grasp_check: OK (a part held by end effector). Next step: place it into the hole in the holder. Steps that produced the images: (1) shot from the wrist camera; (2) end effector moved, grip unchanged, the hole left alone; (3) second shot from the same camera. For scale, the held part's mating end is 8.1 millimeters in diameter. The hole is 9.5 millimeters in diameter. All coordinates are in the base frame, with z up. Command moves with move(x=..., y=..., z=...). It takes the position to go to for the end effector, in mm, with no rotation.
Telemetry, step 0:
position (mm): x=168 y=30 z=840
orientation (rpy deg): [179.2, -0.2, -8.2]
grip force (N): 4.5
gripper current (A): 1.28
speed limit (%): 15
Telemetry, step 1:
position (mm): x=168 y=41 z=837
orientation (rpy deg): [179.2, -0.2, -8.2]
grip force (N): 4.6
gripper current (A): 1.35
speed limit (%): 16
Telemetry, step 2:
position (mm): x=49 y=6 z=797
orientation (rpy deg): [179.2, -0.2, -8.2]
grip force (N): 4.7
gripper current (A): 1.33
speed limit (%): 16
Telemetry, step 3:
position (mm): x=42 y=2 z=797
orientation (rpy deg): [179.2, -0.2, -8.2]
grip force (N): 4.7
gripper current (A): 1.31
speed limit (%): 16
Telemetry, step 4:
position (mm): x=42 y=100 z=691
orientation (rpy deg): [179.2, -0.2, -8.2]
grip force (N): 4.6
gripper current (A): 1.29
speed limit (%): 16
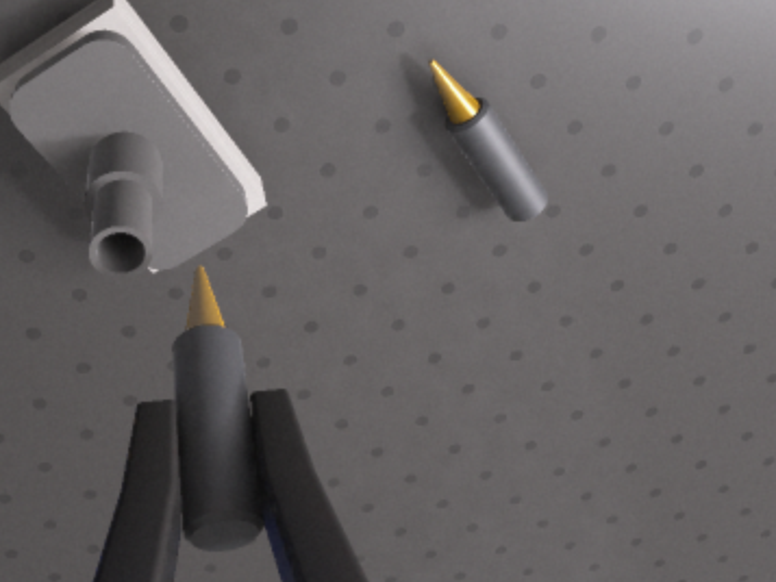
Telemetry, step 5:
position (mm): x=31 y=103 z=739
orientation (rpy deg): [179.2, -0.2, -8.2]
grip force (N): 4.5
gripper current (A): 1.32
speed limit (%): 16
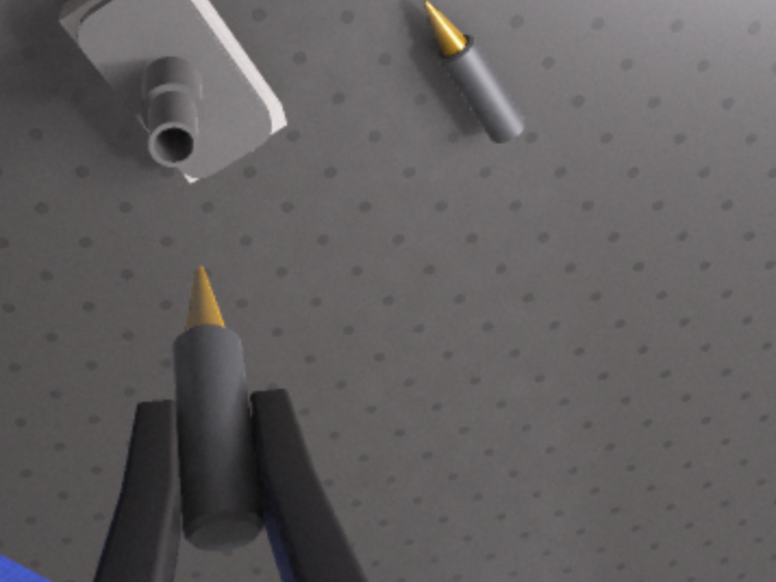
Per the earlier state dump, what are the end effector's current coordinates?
x=31 y=103 z=739
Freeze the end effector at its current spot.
move(x=31, y=103, z=739)
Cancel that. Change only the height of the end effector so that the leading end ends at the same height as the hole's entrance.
move(x=31, y=103, z=685)
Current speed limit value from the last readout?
16%
